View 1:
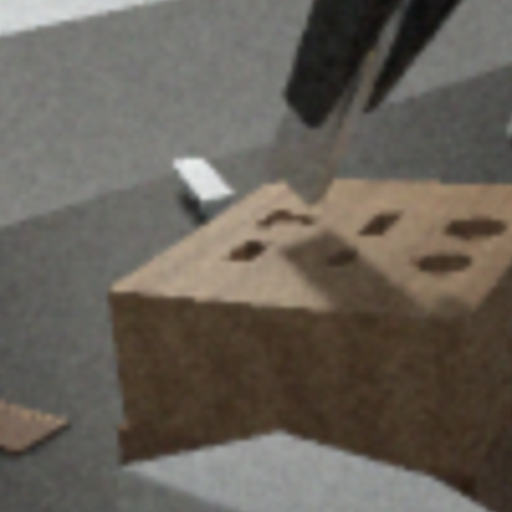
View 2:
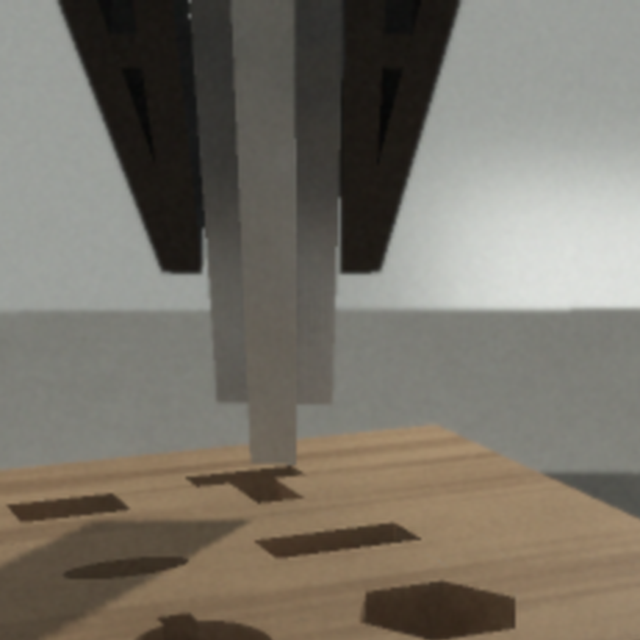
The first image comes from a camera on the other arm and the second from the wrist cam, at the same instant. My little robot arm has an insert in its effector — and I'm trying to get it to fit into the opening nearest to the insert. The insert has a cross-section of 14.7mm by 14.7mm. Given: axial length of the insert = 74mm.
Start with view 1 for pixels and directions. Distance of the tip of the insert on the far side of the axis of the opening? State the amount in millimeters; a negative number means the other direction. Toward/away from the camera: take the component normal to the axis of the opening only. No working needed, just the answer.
0.2
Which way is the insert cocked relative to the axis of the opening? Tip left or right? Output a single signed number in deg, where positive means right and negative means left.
-21
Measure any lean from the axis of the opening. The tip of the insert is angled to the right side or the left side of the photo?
It is angled to the left side.
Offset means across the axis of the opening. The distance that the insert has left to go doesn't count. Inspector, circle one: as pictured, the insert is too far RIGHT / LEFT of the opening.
Right
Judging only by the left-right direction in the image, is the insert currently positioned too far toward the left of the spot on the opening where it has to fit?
No
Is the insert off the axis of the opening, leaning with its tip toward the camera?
no
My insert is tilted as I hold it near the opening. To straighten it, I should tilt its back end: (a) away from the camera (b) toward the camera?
a
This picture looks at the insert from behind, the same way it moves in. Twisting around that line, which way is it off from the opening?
Clockwise.
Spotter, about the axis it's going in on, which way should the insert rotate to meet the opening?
Counterclockwise
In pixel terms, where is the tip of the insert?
(298, 186)
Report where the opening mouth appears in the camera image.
(290, 219)
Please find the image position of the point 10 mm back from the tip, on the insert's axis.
(309, 157)
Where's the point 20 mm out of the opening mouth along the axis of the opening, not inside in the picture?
(284, 145)
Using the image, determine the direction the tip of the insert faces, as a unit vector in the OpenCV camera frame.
[-0.26, 0.77, 0.58]
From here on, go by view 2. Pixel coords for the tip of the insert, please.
(274, 420)
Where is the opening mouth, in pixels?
(259, 485)
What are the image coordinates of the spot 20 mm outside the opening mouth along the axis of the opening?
(256, 325)
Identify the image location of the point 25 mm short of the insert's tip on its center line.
(271, 256)
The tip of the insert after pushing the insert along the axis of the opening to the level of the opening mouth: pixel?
(275, 489)
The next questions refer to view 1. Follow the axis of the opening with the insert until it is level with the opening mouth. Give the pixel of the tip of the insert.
(300, 218)
